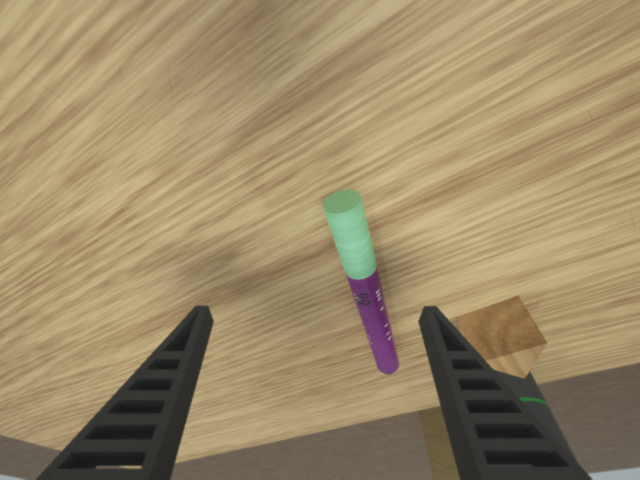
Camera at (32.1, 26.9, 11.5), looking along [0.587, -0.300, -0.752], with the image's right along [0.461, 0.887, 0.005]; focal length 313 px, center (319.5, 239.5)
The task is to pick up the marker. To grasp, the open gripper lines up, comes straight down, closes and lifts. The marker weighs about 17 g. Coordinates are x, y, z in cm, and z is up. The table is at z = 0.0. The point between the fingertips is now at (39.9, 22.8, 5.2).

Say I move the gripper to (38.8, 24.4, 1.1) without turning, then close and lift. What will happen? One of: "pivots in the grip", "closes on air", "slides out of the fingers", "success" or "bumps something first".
slides out of the fingers

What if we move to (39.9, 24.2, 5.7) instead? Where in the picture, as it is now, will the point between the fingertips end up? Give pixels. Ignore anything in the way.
(357, 313)

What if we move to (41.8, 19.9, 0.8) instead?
(284, 277)

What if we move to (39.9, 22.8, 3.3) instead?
(316, 273)

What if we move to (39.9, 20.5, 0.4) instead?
(273, 241)

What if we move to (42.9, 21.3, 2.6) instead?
(317, 309)

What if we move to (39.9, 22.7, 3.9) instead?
(316, 285)
